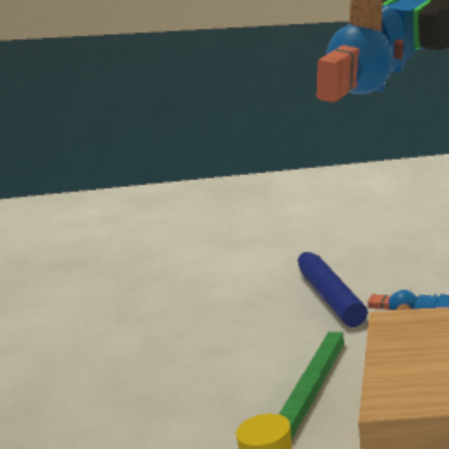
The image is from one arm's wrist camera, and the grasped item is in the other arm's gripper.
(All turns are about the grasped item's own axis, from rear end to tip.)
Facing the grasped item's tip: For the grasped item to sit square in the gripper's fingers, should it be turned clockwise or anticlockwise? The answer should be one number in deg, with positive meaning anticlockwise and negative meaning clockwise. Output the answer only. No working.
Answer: 7

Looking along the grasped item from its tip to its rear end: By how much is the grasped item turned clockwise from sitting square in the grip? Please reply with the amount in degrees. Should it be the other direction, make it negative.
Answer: 7

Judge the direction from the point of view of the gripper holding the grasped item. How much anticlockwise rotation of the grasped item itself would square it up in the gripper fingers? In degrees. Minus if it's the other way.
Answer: -7

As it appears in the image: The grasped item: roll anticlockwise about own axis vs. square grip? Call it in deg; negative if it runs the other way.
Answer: -7
